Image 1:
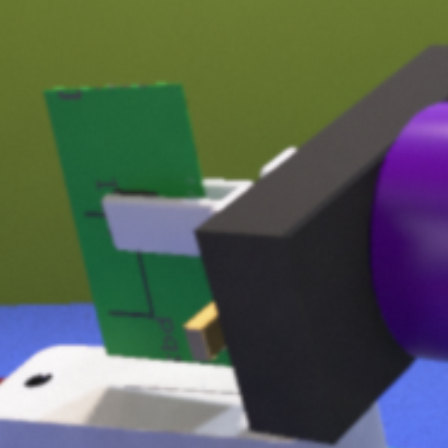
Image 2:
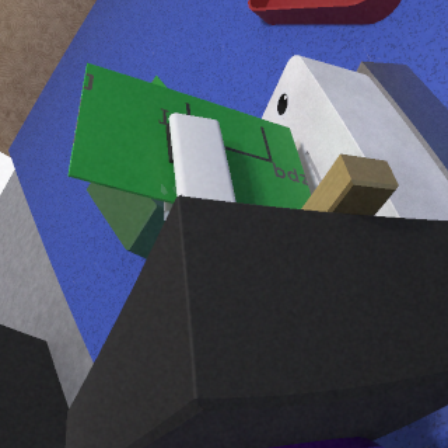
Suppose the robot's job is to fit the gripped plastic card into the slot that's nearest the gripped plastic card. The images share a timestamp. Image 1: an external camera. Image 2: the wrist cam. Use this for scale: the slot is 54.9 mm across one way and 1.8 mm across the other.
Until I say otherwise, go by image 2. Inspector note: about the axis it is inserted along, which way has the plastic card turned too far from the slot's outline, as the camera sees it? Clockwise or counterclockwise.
clockwise
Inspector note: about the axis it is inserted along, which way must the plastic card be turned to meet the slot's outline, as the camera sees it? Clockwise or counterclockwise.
counterclockwise
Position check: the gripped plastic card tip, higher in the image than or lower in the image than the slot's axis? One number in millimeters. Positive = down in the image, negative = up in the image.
-6.4
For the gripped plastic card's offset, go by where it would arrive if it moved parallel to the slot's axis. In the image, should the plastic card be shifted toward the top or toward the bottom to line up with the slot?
Toward the bottom
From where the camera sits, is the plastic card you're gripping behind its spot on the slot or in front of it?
Behind
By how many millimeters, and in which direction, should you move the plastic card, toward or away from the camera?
5.3 mm toward the camera
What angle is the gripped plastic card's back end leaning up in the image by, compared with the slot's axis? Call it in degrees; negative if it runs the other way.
5
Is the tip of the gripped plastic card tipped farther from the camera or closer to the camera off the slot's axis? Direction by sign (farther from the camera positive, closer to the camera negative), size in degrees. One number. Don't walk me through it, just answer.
3
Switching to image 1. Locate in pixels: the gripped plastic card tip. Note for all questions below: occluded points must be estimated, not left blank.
[171, 362]
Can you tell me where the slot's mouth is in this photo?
[197, 390]
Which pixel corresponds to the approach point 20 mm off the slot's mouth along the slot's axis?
[181, 332]
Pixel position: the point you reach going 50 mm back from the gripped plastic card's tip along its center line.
[136, 205]
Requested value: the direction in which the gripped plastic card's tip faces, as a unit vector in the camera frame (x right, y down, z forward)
[0.19, 0.92, 0.33]
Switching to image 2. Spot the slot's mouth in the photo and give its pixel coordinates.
[328, 199]
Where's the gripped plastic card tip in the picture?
[305, 177]
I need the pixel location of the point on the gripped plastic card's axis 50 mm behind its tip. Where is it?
[183, 142]
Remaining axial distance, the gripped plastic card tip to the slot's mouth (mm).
8.6 mm
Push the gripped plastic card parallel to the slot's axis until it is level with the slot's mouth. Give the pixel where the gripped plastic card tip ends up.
[323, 180]
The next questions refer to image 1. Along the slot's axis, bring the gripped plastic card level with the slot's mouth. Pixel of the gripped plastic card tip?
[178, 386]
